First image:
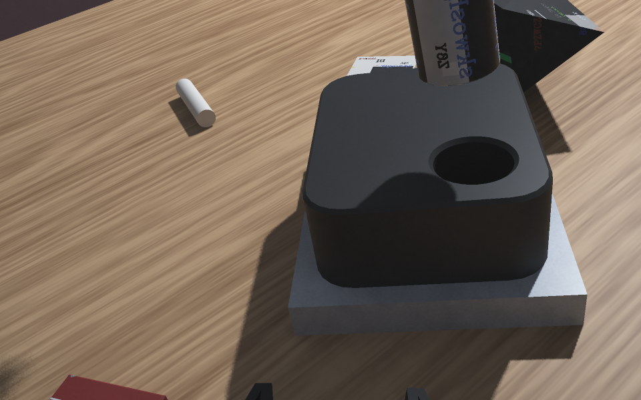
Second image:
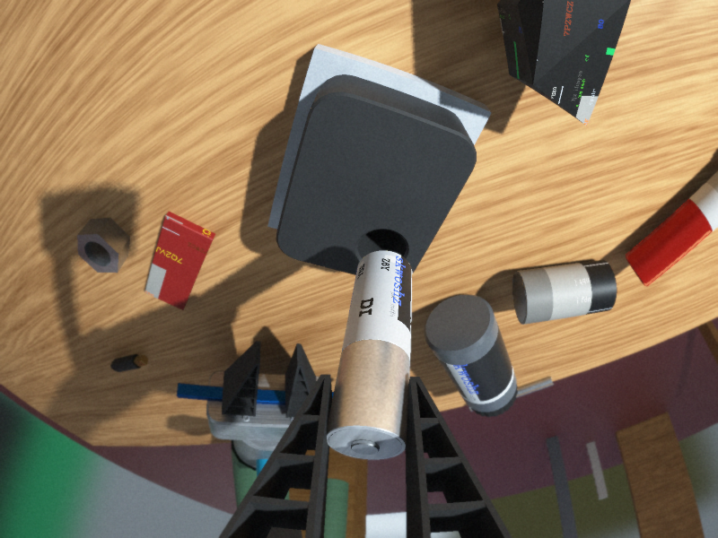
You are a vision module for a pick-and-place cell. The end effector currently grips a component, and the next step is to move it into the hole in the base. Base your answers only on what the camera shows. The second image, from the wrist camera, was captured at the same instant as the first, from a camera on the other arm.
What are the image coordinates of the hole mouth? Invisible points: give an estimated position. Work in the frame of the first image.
[473, 159]
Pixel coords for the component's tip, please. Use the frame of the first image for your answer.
[458, 68]
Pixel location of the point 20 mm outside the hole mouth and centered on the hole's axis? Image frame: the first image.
[471, 92]
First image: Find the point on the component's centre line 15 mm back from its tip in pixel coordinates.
[450, 12]
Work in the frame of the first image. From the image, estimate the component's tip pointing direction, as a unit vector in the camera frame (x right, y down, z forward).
[0.25, 0.81, 0.54]
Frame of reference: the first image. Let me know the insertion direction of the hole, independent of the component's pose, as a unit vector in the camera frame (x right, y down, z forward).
[0.15, 0.80, 0.58]
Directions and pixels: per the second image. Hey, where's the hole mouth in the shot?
[382, 250]
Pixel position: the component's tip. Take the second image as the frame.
[384, 272]
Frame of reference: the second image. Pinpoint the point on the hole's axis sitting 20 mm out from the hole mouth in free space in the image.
[382, 282]
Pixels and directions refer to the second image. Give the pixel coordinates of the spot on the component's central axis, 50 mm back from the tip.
[372, 382]
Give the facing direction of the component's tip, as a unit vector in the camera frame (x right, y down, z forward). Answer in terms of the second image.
[0.12, -0.63, 0.77]
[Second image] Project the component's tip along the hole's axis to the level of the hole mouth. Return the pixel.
[383, 234]
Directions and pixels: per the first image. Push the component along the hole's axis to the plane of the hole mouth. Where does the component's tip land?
[460, 143]
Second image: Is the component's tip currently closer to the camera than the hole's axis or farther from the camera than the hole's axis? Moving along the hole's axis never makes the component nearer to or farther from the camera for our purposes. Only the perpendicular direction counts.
closer
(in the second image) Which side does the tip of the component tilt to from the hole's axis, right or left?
right
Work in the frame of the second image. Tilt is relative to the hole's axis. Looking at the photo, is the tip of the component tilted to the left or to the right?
To the right.
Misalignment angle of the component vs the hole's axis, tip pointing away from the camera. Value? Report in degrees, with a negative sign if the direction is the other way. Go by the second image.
4
